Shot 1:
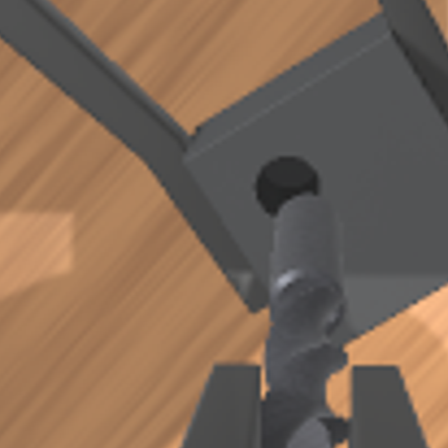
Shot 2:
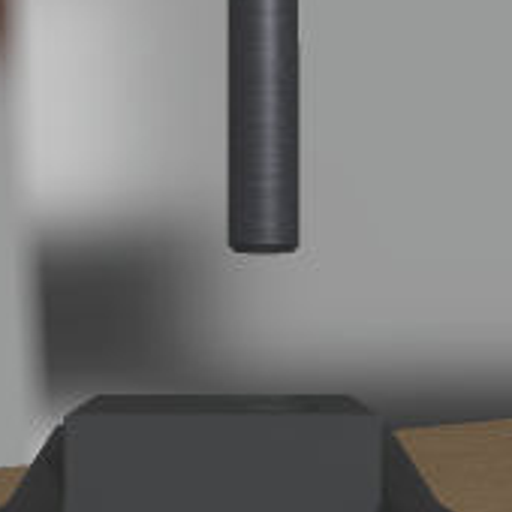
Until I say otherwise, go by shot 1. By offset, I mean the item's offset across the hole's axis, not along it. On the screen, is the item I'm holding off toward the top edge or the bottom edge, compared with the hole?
bottom

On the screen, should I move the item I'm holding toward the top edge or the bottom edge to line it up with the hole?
top

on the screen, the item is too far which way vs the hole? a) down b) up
a

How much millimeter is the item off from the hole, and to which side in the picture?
3.0 mm to the right

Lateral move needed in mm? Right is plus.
-3.0 mm
